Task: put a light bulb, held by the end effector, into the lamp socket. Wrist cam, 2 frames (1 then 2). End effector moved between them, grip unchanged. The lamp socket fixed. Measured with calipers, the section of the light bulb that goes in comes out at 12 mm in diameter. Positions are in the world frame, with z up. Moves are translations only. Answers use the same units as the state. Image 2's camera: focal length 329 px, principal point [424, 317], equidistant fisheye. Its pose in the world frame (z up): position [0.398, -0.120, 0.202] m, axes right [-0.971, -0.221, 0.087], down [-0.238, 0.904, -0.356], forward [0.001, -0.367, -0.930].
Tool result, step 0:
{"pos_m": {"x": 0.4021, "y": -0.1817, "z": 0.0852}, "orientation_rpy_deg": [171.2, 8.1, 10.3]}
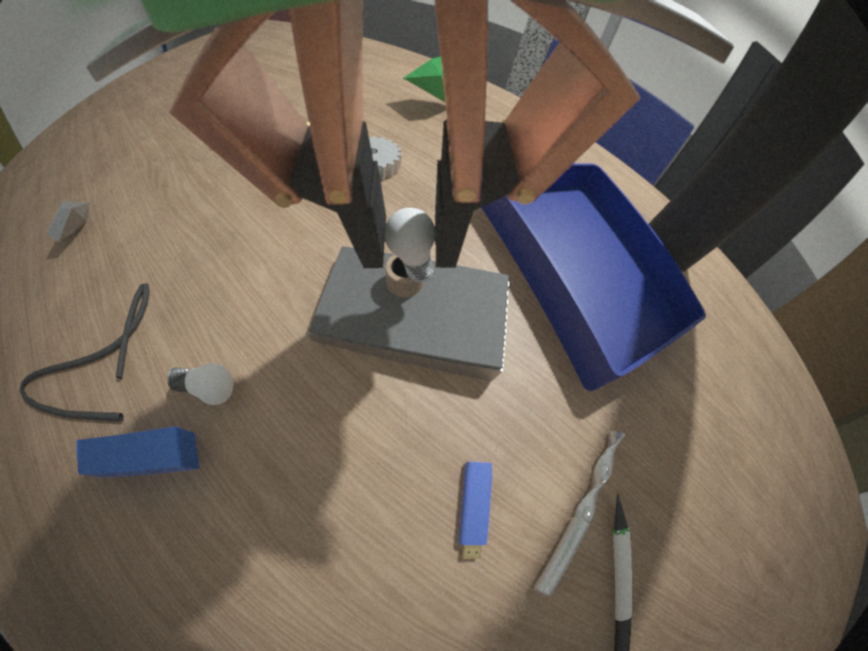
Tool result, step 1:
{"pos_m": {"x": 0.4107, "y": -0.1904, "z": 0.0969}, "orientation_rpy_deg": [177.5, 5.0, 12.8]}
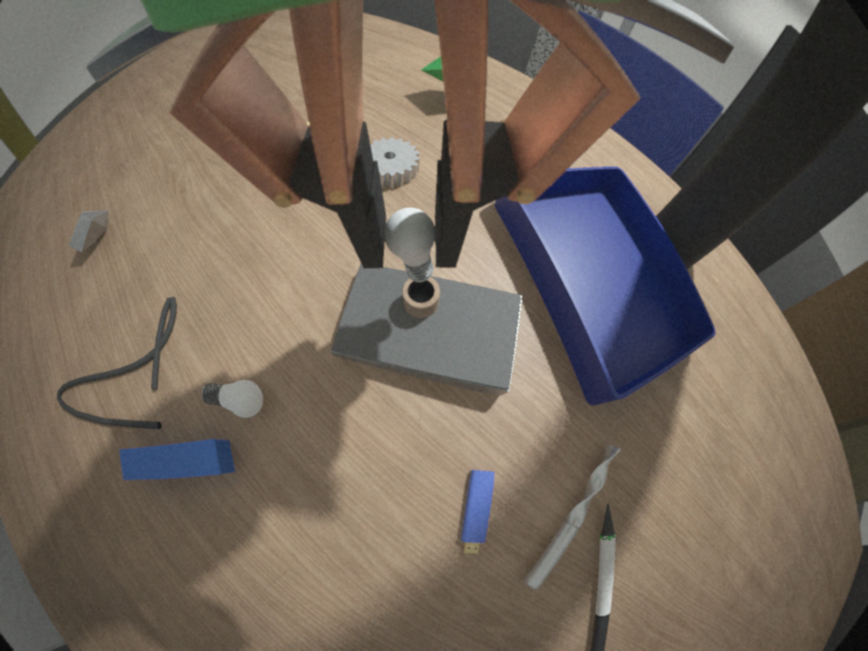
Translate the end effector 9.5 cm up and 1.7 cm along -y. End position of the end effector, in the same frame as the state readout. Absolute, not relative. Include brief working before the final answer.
Now at {"x": 0.4107, "y": -0.1904, "z": 0.0969}
Move by {"x": 0.0000, "y": -0.0170, "z": 0.0950}
x: 0.4107 + 0.0000 = 0.4107
y: -0.1904 - 0.0170 = -0.2074
z: 0.0969 + 0.0950 = 0.1919
=> {"x": 0.4107, "y": -0.2074, "z": 0.1919}

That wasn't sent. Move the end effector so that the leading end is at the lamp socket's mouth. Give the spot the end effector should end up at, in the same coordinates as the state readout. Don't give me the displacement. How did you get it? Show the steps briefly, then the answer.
Now at {"x": 0.4107, "y": -0.1904, "z": 0.0969}
Move by {"x": -0.0017, "y": 0.0000, "z": -0.0186}
x: 0.4107 - 0.0017 = 0.4090
y: -0.1904 + 0.0000 = -0.1904
z: 0.0969 - 0.0186 = 0.0783
=> {"x": 0.4090, "y": -0.1904, "z": 0.0783}
